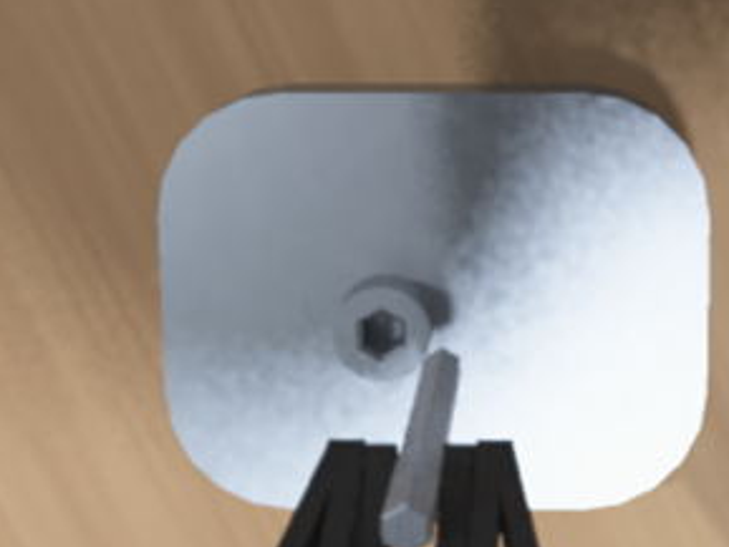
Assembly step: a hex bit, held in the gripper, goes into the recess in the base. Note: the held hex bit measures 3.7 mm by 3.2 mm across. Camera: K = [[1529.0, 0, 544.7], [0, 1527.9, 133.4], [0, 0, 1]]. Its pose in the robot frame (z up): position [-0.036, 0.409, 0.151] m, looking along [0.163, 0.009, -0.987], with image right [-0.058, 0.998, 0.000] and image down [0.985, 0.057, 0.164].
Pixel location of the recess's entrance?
[381, 335]
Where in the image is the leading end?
[442, 366]
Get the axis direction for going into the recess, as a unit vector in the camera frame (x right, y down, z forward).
[0.00, -0.16, 0.99]
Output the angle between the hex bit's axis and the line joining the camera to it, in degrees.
17°
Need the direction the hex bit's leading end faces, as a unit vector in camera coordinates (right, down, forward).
[0.00, -0.15, 0.99]
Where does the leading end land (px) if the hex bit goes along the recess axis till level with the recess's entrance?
[443, 361]
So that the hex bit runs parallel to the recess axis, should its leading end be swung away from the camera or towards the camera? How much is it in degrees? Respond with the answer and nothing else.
towards, 1°
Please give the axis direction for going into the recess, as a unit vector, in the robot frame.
[0.00, 0.00, -1.00]
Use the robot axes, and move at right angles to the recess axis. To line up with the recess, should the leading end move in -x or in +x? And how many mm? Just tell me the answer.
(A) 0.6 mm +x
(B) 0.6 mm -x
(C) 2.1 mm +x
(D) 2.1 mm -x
D
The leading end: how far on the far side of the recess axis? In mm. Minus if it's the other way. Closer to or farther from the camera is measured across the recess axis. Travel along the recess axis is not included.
0.8
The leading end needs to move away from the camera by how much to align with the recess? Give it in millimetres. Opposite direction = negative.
-0.8
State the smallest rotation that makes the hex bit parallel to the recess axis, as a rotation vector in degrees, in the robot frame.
[0, 1, 0]
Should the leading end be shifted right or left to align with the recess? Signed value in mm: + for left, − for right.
6.0
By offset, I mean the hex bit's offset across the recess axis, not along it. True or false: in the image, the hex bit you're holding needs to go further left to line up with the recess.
True
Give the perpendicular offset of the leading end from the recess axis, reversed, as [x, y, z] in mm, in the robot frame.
[-2.1, -5.7, 0.0]
